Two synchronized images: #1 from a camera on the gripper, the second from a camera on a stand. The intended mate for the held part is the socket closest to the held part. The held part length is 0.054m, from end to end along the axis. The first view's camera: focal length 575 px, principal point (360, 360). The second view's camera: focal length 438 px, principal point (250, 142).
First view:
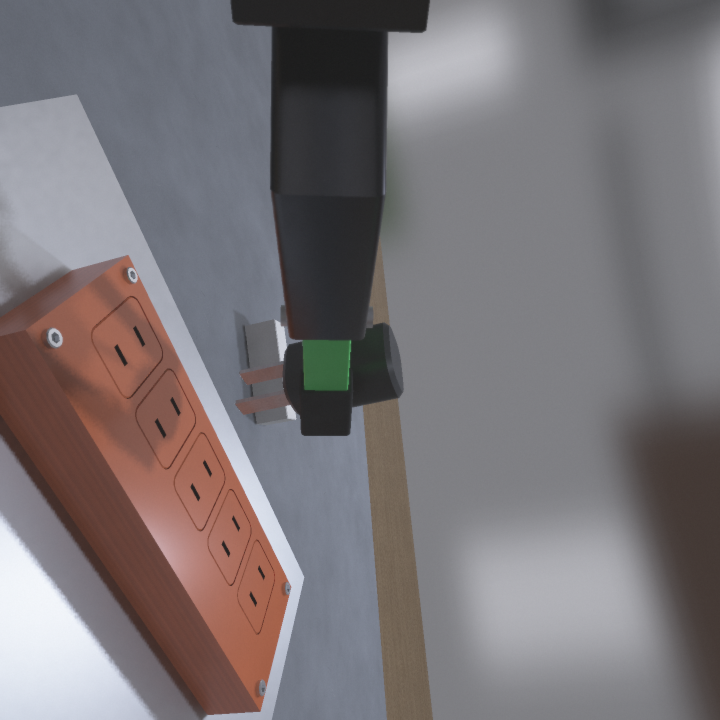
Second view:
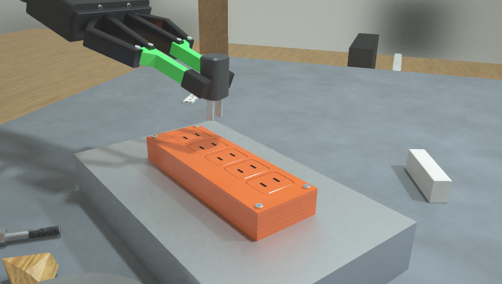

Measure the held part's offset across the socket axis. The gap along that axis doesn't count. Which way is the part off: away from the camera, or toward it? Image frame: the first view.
away

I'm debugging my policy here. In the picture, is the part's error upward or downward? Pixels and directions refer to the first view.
Upward

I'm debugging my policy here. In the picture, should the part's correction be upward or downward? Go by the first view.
Downward

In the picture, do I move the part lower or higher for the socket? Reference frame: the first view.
Move it lower in the picture.

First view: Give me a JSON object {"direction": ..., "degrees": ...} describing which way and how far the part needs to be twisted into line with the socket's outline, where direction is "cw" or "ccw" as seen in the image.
{"direction": "cw", "degrees": 21}
